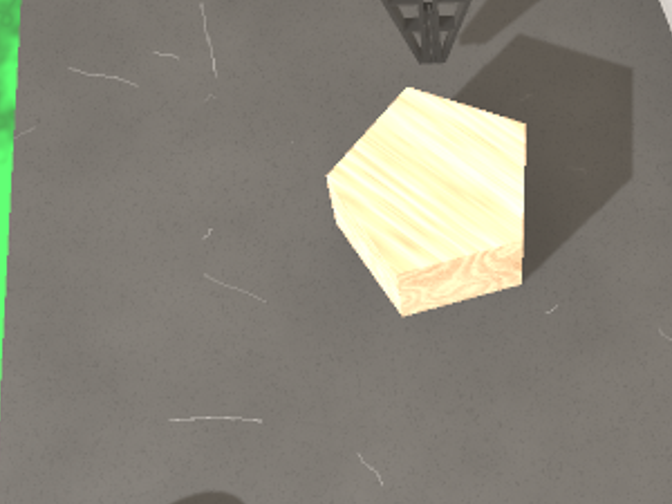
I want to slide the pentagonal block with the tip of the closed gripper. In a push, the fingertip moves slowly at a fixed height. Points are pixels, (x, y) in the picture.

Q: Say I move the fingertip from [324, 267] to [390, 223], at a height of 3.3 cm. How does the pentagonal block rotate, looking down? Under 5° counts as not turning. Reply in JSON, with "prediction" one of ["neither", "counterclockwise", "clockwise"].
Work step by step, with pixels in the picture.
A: In the picture, it goes mostly right.
The center of mass is at [437, 203]. Projected to the push's height, it's at [436, 190].
The push's line passes through the center of mass.
Pushing right, through the center of mass, slides it with almost no turn.
Answer: {"prediction": "neither"}
